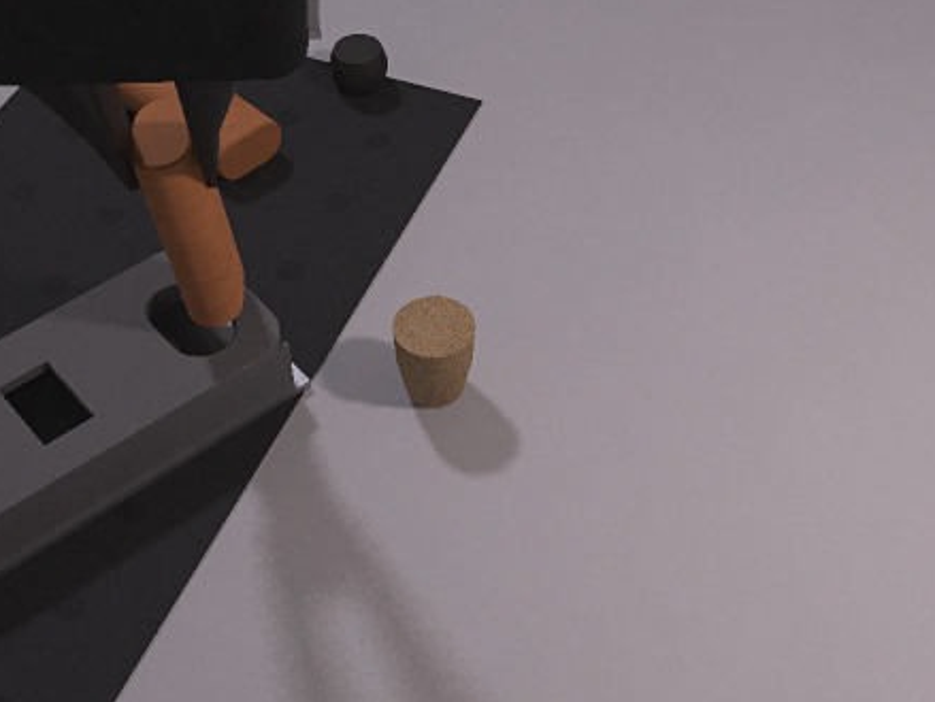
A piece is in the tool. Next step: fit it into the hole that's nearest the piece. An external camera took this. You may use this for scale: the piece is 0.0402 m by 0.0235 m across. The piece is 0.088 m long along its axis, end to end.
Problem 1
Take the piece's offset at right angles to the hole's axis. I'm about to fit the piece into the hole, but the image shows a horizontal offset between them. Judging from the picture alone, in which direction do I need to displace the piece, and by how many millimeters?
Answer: Left, 13.3 mm.
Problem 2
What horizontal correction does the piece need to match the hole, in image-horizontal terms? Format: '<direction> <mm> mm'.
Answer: left 13.3 mm
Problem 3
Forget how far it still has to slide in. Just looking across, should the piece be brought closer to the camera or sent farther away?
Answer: closer
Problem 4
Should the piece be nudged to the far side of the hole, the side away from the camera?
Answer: No
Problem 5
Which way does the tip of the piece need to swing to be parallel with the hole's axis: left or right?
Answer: left
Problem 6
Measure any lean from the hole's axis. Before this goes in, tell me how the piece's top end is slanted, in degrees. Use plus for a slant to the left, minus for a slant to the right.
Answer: +5.6°
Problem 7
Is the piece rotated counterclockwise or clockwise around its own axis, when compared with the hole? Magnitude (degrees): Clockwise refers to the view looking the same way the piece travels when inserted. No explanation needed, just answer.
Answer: clockwise, 36.2°
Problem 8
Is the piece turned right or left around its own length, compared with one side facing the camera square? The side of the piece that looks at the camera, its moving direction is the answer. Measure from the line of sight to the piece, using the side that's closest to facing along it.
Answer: left
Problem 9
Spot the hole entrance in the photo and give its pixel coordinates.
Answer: [190, 319]
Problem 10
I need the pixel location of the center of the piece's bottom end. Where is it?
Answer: [217, 293]
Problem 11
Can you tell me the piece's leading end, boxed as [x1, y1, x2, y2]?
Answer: [192, 261, 241, 326]
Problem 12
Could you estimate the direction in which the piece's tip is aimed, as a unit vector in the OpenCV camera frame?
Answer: [0.13, 0.56, 0.82]
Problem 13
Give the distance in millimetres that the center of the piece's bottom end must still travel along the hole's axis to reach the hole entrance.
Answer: 8.3 mm
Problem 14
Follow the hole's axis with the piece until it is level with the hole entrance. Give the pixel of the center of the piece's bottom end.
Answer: [219, 307]
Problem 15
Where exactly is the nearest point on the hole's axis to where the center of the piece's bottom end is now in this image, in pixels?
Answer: [187, 305]
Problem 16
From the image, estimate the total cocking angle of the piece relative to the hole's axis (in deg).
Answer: 5.6°
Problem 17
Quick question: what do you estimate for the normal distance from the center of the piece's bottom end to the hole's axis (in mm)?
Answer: 13.8 mm
